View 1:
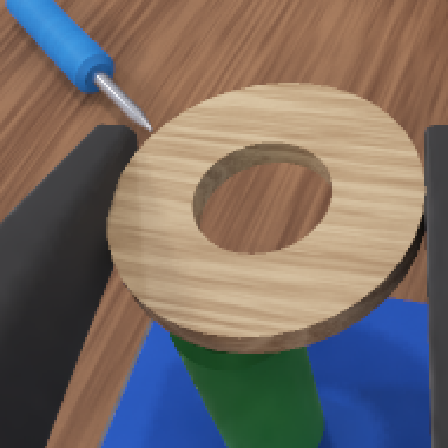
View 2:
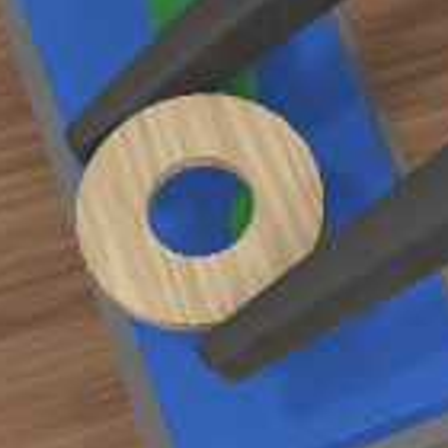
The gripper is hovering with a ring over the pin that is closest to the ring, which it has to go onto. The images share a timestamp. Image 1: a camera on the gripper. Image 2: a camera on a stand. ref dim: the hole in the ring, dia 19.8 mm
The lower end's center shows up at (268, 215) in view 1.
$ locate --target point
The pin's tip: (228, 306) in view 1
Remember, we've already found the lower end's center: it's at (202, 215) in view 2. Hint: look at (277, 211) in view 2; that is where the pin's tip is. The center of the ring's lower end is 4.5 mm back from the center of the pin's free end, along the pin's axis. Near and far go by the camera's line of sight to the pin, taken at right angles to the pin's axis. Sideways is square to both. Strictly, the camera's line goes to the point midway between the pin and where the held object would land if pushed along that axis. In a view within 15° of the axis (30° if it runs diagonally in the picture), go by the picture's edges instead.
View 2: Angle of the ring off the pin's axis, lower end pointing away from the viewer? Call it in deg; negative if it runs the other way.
4
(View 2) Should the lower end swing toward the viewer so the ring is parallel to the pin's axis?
yes
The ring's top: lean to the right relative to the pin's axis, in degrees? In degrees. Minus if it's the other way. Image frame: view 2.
1
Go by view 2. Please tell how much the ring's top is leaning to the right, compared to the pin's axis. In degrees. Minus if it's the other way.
1
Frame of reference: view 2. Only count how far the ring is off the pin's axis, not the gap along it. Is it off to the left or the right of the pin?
left
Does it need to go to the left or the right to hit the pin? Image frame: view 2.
right
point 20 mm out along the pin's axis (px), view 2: (267, 162)
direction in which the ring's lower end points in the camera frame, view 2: [-0.05, 0.52, 0.85]
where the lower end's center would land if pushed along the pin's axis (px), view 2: (205, 226)
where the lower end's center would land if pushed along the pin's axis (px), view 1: (272, 233)
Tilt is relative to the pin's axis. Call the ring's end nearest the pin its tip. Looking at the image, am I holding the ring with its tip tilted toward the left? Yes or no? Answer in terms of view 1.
No
